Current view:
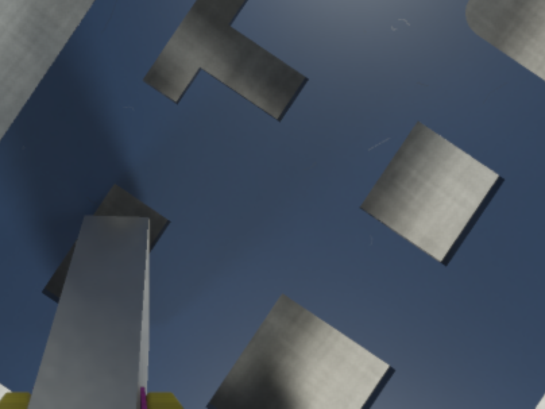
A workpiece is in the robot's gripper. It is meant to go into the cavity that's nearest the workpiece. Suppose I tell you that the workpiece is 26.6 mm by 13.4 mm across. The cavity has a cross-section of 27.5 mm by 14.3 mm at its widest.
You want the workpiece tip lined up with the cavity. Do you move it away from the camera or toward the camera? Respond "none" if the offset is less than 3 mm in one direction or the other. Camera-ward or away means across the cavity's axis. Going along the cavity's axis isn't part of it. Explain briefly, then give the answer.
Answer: Tip at x=116, y=280, cavity at x=106, y=257
Gap along the axis ≈ 1.8 mm
Pushed straight in, it lands at x=116, y=276
Its miss has a component of 19.8 px away from the camera
Scale that way ≈ 4.77 px/mm
Offset = 19.8 / 4.77 = 4.2 mm
=> toward
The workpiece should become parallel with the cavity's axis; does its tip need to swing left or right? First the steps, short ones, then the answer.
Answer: Tip at x=116, y=280
30 mm back along its center line: x=105, y=354
If it were straight, that would be at x=120, y=356
The difference has a component of 14.8 px left
At about 5.85 px/mm, that's 14.8 / 5.85 = 2.5 mm
Its tail end leans asin(2.5 / 30) = 5° that way, so its tip points right
=> left
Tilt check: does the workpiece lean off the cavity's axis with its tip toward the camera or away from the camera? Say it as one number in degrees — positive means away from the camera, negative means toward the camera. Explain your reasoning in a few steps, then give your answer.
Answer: Tip at x=116, y=280
30 mm back along its center line: x=105, y=354
If it were straight, that would be at x=120, y=356
The difference has a component of 2.7 px toward the camera
At about 5.86 px/mm, that's 2.7 / 5.86 = 0.5 mm
Its tail end leans asin(0.5 / 30) = 1° that way, so its tip points away from the camera
=> 1
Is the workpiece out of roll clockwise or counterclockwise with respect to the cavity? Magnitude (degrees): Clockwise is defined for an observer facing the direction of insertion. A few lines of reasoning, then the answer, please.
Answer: Across its tip, its midline runs from x=84, y=278 to x=148, y=281
Matched to the cavity, that would run from x=90, y=261 to x=143, y=299
So it's rolled about 34° counterclockwise
=> counterclockwise, 34°
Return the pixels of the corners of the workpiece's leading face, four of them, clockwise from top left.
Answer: x=84, y=214, x=148, y=216, x=148, y=346, x=84, y=343
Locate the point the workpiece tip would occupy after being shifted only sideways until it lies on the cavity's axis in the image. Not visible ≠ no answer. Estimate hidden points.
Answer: x=106, y=260
